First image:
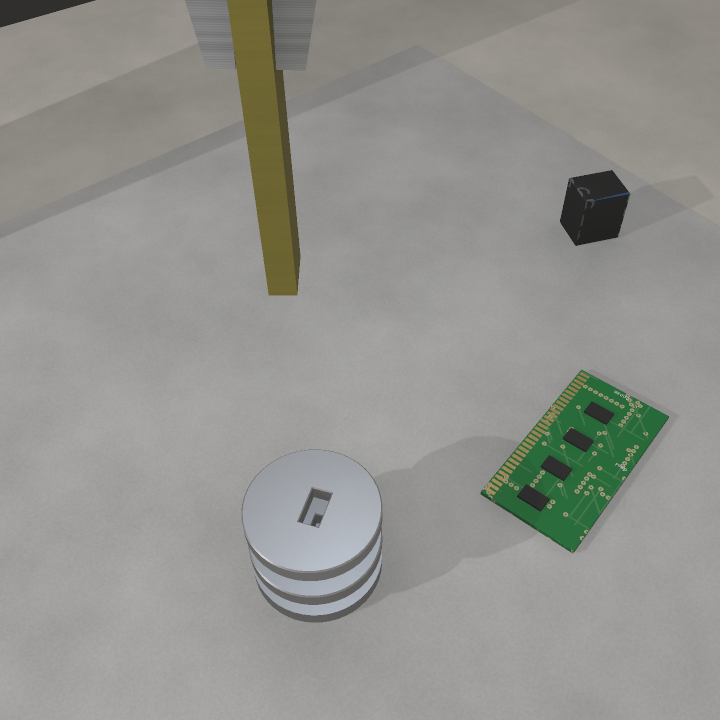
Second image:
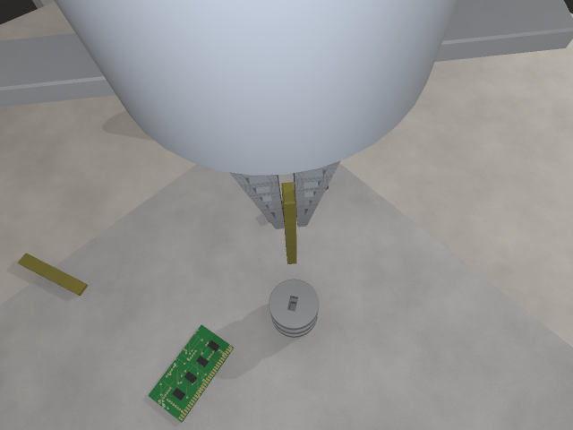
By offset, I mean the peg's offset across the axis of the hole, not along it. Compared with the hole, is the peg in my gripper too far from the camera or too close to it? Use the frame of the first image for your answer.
It's too close to the camera.
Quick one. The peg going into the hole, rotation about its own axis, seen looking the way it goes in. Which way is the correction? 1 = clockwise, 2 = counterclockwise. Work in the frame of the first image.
1
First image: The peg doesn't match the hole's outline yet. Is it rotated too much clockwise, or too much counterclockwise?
It's rotated too much counterclockwise.
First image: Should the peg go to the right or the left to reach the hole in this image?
The right
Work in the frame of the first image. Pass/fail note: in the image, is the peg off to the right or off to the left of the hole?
Off to the left
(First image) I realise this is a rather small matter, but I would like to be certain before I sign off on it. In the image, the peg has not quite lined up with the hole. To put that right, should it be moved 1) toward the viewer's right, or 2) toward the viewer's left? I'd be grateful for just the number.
1
